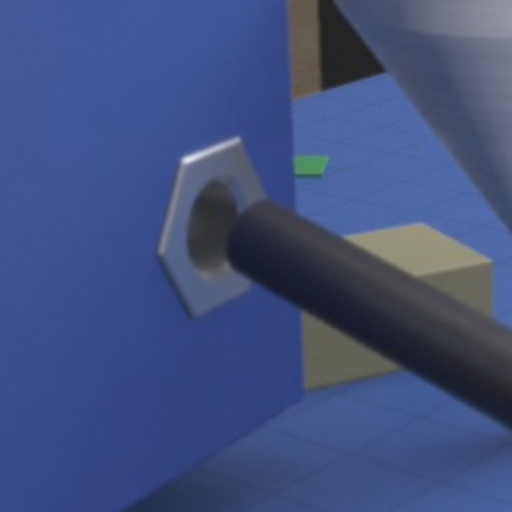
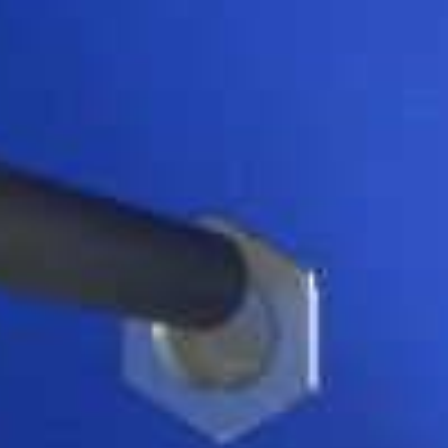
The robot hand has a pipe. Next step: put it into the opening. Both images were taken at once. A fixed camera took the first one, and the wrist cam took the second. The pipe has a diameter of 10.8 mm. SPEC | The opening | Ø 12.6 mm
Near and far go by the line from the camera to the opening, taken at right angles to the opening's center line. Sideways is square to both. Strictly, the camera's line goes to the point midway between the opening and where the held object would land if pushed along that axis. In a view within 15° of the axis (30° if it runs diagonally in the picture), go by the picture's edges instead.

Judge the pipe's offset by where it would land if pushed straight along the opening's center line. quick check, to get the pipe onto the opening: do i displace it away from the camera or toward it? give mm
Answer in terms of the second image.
away from the camera, 4.4 mm

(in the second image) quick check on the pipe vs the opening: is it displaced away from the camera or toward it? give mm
toward the camera, 4.4 mm

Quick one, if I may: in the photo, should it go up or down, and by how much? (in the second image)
Down, 5.3 mm

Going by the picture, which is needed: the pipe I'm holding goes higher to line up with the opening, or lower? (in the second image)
lower

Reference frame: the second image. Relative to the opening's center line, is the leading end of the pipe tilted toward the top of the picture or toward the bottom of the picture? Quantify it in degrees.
down, 16 deg

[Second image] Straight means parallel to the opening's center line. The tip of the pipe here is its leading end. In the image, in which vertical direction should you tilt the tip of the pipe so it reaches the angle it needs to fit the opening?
Up

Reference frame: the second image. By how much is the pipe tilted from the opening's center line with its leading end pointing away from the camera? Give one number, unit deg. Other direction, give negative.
-6

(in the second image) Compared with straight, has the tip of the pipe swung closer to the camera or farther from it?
closer
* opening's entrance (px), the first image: (218, 228)
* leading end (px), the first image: (256, 237)
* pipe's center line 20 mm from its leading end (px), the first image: (363, 296)
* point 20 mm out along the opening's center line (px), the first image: (341, 248)
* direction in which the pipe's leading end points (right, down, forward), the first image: [-0.73, -0.41, 0.55]
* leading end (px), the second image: (202, 280)
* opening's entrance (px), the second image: (215, 328)
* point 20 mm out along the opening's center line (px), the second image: (156, 354)
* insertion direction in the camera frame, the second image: [0.38, 0.00, 0.92]
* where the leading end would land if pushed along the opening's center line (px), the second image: (232, 270)
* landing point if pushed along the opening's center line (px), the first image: (189, 226)

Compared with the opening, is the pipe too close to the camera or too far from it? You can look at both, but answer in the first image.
Too close

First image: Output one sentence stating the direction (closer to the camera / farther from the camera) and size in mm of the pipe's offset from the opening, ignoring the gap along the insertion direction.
The pipe is 6.9 mm closer to the camera.
